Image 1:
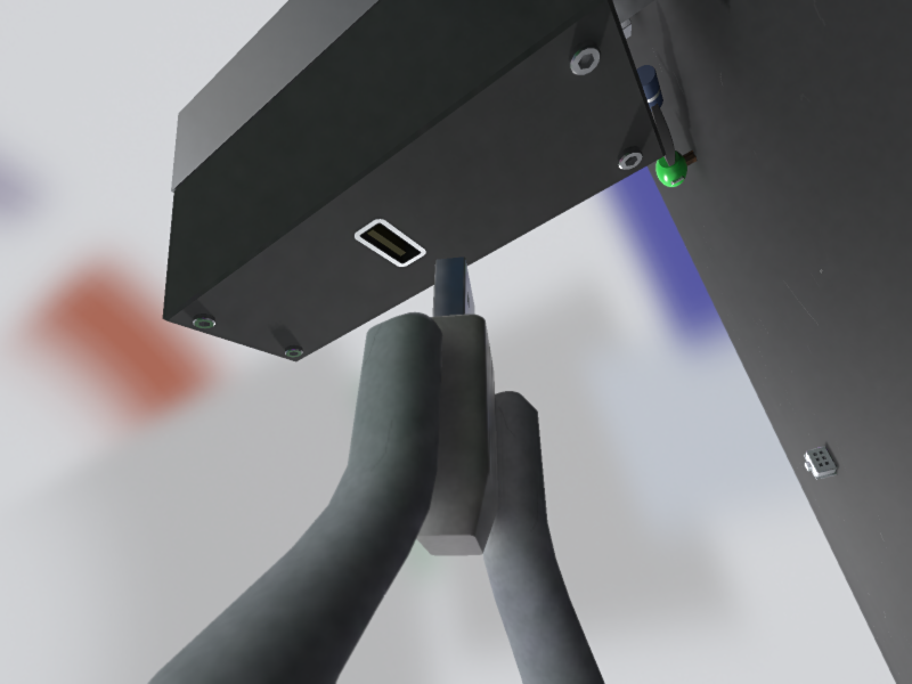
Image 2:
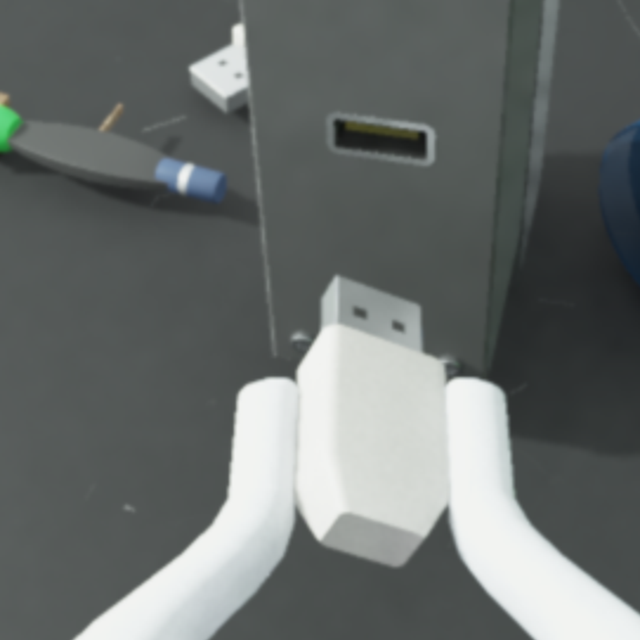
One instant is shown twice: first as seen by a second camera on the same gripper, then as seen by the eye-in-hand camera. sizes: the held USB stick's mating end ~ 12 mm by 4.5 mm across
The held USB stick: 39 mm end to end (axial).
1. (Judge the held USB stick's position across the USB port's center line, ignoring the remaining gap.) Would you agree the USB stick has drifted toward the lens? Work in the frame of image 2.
No
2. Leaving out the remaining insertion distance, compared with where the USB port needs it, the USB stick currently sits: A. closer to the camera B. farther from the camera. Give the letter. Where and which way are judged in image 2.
B
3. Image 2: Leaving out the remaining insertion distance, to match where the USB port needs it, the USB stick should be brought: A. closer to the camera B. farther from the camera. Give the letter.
A
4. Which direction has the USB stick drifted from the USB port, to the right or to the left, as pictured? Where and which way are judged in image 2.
It has drifted to the right.
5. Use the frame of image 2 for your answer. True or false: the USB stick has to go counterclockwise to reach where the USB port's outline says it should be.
True.
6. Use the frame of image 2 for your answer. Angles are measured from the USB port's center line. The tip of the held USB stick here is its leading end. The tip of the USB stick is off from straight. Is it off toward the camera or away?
away
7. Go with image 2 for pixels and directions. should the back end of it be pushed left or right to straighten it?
left
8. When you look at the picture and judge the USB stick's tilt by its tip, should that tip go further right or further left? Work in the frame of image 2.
The tip should go further right.
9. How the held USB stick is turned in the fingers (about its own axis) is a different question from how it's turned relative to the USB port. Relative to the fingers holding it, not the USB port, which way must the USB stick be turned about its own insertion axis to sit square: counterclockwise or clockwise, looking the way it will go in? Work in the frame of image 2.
Counterclockwise
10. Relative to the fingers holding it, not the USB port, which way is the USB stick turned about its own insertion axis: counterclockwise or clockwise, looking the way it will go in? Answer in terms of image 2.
Clockwise
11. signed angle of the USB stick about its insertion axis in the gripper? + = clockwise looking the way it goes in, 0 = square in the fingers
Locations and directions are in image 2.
+25.8°
